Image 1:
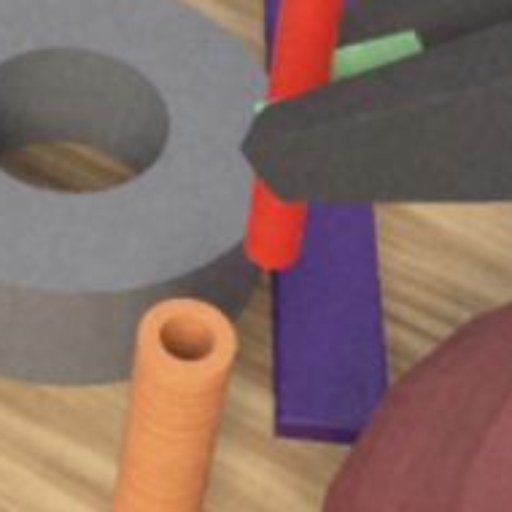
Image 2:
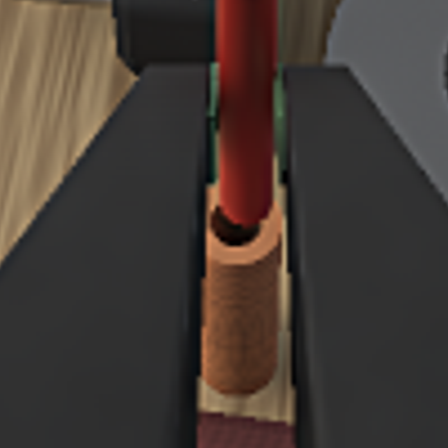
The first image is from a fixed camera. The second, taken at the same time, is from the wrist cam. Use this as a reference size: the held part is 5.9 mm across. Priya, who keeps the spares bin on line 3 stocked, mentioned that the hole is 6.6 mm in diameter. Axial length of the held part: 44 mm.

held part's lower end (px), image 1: x=271, y=247
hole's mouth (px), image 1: x=187, y=338
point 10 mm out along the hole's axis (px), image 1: x=197, y=283
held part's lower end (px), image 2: x=246, y=202
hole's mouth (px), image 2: x=236, y=222
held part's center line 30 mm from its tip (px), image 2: x=247, y=50
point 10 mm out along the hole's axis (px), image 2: x=236, y=183
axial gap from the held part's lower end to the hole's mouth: 19 mm
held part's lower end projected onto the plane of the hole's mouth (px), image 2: x=246, y=275
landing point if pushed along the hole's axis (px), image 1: x=248, y=353
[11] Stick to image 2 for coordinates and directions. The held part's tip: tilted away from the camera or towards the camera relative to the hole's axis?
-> towards
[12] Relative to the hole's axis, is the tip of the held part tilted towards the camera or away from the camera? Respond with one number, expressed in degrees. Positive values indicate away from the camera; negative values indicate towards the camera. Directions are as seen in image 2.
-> -2
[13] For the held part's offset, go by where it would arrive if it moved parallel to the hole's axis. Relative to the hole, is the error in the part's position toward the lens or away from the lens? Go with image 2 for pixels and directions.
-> Toward the lens
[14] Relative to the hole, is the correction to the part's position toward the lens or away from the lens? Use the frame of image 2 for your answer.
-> Away from the lens
